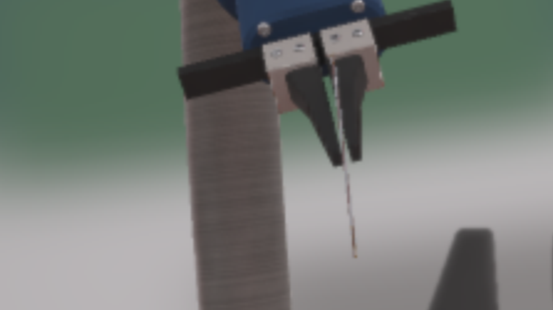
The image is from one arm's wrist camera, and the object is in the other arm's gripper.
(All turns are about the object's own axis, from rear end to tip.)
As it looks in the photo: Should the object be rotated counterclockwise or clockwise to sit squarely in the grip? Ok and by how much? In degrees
Counterclockwise, 7.8°
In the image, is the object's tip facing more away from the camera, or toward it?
Toward
